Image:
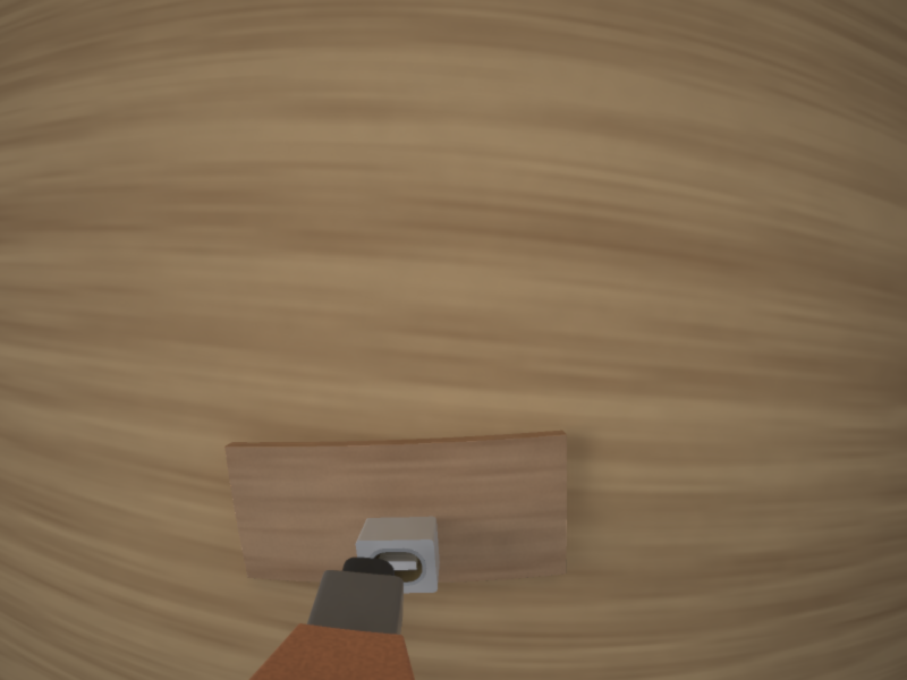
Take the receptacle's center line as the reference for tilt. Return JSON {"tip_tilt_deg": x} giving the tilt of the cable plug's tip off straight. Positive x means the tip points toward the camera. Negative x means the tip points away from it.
{"tip_tilt_deg": 10.7}
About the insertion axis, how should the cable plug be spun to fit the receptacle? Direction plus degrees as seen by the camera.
CCW 6.8°
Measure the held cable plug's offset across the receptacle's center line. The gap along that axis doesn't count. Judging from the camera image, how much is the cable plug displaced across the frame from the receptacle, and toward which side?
5.7 mm toward the left
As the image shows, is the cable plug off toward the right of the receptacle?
No
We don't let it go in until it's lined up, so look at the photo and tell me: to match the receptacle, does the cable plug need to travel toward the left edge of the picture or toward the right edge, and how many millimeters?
Toward the right edge, 5.7 mm
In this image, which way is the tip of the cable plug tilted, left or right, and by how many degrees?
Left, 4.0 degrees
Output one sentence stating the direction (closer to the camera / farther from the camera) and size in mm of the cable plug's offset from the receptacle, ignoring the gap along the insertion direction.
The cable plug is 1.9 mm closer to the camera.
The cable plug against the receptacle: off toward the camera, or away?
toward the camera
